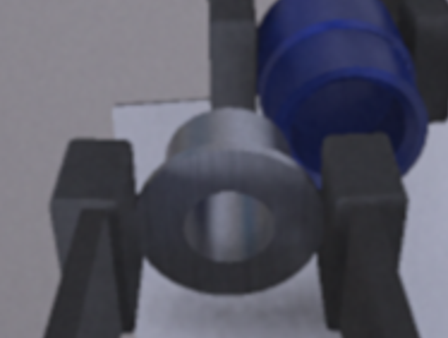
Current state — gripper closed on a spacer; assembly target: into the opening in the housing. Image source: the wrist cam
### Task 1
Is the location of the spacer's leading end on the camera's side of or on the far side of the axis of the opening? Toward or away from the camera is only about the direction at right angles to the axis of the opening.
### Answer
camera's side
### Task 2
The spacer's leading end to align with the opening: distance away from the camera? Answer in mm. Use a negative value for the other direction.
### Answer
6.6
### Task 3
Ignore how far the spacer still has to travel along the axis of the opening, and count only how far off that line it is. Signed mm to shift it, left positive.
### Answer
-22.1 mm
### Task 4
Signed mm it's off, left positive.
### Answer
22.1 mm
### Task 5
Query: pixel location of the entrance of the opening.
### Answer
(350, 137)
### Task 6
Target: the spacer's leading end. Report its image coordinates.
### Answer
(227, 162)
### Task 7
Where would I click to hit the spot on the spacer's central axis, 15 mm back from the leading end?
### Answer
(229, 216)
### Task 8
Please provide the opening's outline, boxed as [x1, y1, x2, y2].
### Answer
[291, 85, 408, 184]
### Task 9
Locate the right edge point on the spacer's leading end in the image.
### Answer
(290, 153)
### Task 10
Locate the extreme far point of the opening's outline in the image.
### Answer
(355, 184)
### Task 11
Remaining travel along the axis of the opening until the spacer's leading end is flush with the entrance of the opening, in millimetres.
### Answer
11.7 mm
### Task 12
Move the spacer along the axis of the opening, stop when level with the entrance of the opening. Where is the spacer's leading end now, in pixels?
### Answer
(227, 125)
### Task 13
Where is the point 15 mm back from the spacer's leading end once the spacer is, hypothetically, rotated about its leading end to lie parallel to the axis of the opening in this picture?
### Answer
(228, 216)
